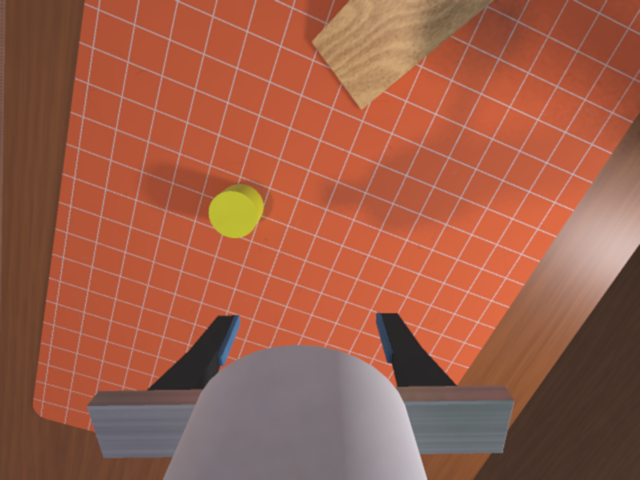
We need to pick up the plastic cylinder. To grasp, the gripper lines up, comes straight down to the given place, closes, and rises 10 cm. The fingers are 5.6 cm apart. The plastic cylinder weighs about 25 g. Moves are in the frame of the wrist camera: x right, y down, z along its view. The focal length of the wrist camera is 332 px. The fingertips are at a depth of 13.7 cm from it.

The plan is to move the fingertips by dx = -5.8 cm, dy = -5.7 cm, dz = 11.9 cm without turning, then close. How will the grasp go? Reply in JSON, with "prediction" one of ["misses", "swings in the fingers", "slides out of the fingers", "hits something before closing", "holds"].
{"prediction": "holds"}
